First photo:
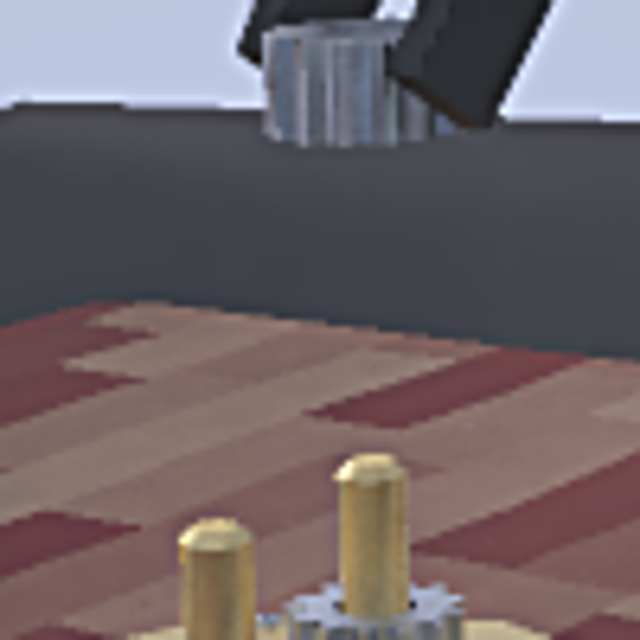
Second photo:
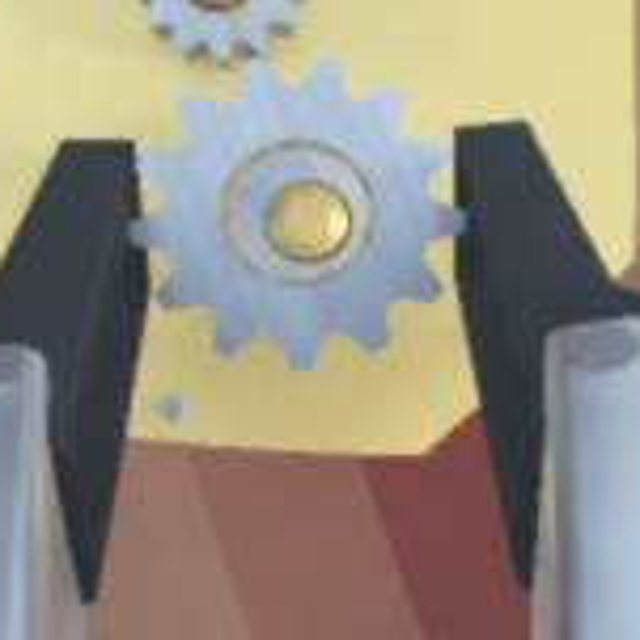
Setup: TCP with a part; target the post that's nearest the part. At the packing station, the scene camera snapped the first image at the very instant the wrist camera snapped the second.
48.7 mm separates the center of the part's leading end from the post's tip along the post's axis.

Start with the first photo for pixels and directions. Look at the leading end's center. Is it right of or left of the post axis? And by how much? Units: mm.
0.2 mm left
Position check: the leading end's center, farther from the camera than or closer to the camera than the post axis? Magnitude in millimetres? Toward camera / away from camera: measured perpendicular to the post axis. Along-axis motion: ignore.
0.1 mm closer
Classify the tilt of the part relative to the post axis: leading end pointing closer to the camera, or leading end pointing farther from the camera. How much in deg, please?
0.0°
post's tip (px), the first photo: [371, 460]
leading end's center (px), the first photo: [360, 130]
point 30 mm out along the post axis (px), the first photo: [365, 259]
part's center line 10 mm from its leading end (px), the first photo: [358, 60]
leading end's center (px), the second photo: [299, 214]
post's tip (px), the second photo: [306, 220]
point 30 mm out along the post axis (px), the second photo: [302, 218]
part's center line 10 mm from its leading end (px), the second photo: [297, 213]
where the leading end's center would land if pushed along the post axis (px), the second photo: [306, 218]
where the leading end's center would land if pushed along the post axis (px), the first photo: [370, 460]
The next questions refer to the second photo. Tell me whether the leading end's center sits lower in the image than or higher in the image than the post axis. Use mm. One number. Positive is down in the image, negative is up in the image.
-0.2
